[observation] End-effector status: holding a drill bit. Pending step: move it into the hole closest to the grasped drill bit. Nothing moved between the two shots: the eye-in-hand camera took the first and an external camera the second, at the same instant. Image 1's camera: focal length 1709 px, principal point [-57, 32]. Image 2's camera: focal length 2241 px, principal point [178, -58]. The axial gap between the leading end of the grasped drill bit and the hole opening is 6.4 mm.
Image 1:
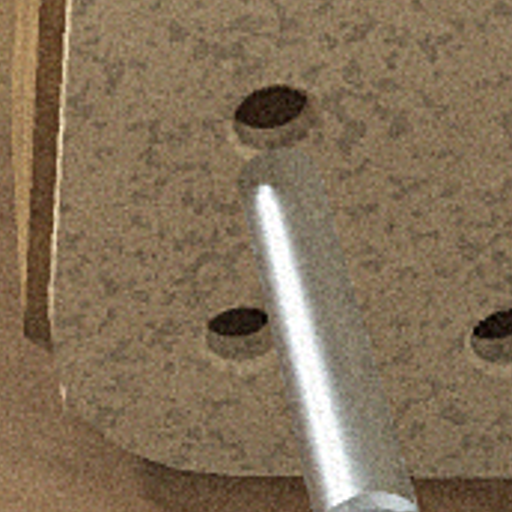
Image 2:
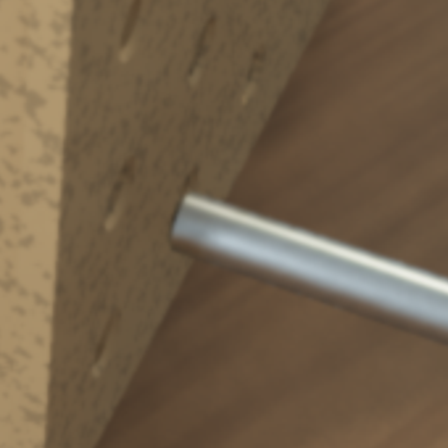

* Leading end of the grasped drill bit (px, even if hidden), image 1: [277, 175]
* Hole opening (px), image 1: [275, 125]
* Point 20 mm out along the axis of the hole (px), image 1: [321, 297]
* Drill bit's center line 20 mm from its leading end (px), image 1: [326, 363]
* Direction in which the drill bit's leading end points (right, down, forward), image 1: [0.00, -0.55, 0.83]
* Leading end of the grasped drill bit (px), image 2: [176, 219]
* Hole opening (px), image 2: [120, 192]
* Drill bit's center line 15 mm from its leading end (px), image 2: [318, 267]
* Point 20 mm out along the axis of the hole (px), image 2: [307, 257]
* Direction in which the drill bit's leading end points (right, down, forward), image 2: [-0.93, -0.29, 0.23]
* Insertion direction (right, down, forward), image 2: [-0.93, -0.29, 0.23]
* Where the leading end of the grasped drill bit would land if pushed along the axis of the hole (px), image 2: [117, 198]
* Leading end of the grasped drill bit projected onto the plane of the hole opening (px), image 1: [264, 125]
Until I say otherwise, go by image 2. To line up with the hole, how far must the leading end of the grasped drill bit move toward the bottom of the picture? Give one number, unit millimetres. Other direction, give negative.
-0.6
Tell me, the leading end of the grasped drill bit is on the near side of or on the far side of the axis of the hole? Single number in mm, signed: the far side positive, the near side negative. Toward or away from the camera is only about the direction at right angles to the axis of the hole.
-0.6
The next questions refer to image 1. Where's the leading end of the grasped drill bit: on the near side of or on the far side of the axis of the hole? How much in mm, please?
0.3 mm to the near side
